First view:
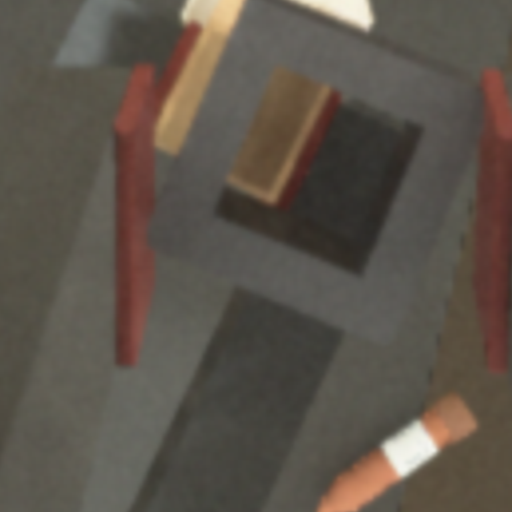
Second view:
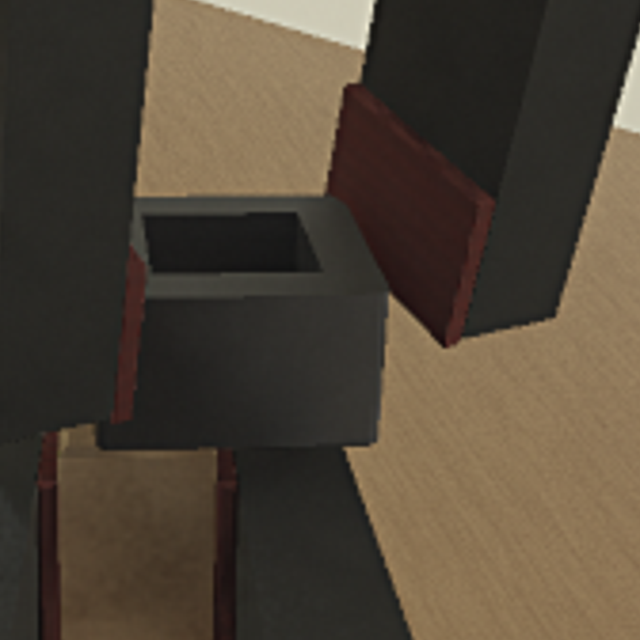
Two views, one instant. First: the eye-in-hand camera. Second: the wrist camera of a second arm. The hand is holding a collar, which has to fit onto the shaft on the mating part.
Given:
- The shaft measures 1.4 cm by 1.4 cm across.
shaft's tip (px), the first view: (241, 111)
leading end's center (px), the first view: (317, 142)
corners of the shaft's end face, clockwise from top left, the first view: (213, 28), (324, 83), (269, 194), (158, 140)
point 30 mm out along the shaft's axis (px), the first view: (222, 176)
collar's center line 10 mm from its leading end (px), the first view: (318, 162)
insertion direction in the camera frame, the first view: [-0.02, 0.00, 1.00]
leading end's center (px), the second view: (223, 386)
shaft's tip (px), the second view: (137, 410)
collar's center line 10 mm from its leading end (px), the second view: (226, 286)
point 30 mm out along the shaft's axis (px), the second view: (137, 97)
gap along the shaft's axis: 2.1 mm
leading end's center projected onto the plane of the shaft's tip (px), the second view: (223, 406)
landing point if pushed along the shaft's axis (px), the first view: (317, 138)

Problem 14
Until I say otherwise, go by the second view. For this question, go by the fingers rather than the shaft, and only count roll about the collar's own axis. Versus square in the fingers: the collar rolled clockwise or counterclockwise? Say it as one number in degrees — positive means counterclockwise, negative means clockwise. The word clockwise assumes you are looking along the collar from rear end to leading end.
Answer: -22.0

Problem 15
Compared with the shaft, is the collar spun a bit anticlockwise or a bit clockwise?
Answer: anticlockwise

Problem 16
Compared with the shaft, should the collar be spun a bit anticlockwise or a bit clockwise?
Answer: clockwise

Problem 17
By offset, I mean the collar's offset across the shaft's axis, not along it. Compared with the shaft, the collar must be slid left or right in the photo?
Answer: Left

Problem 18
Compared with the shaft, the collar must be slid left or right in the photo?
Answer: Left

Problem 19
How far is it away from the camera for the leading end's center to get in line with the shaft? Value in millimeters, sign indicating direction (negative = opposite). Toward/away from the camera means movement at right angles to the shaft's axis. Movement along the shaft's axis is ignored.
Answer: -1.1

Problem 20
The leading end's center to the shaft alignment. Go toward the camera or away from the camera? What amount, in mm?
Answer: toward, 1.1 mm

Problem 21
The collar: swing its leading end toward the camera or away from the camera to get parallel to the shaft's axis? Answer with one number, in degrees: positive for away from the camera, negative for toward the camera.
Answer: 1.2

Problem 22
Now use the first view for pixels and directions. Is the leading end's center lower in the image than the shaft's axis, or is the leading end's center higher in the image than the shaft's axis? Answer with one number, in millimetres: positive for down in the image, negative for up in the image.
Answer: 2.7

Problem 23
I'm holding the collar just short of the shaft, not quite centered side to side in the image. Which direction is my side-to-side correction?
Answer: Leftward.

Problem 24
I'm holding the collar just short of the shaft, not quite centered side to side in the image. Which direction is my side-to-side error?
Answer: Rightward.
